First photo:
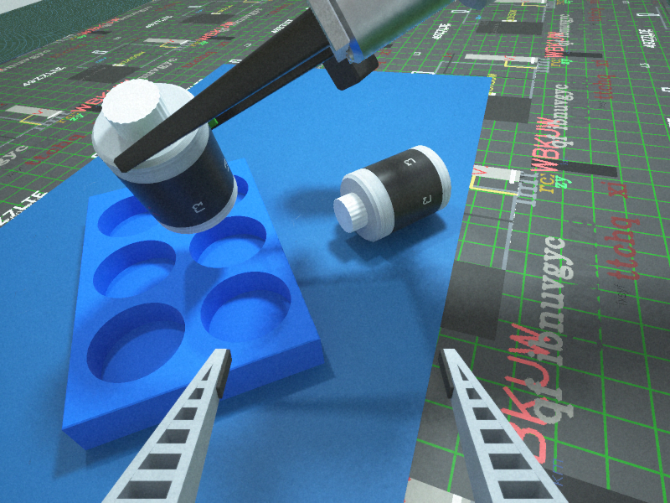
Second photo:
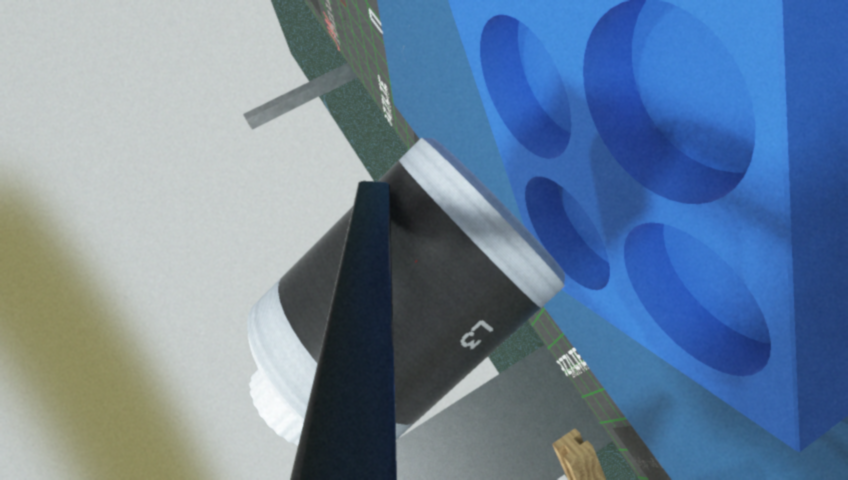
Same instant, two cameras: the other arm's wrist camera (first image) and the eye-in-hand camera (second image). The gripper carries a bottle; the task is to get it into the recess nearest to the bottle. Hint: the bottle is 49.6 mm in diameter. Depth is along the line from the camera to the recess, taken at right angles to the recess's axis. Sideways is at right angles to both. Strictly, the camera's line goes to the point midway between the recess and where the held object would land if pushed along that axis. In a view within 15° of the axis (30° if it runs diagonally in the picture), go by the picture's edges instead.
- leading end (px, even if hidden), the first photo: [196, 197]
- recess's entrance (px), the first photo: [228, 240]
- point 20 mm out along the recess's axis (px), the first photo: [220, 216]
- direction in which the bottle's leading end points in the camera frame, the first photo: [0.07, 0.43, 0.90]
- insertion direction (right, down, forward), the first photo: [0.08, 0.73, 0.68]
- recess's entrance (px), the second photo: [655, 109]
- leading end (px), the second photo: [497, 206]
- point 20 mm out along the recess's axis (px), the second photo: [587, 148]
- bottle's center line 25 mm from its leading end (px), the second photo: [424, 276]
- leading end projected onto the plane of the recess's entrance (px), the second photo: [632, 129]
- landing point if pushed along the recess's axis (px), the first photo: [215, 250]

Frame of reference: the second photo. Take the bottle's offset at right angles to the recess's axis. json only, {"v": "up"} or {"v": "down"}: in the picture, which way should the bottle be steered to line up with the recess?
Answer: {"v": "up"}

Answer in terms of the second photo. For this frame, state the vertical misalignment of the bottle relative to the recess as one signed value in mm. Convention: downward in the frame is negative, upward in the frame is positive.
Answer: -1 mm

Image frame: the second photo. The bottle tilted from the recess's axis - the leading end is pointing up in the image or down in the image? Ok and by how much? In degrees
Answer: 14 deg up

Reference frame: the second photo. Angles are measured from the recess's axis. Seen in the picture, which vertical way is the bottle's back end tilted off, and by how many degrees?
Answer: Down, 14°

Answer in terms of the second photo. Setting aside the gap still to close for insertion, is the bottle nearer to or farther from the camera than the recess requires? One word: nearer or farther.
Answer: farther

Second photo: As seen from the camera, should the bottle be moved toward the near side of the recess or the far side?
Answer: near

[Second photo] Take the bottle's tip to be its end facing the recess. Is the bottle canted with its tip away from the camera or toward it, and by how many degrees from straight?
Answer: Tip toward the camera, 16°

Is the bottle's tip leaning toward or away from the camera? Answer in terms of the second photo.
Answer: It's leaning toward the camera.
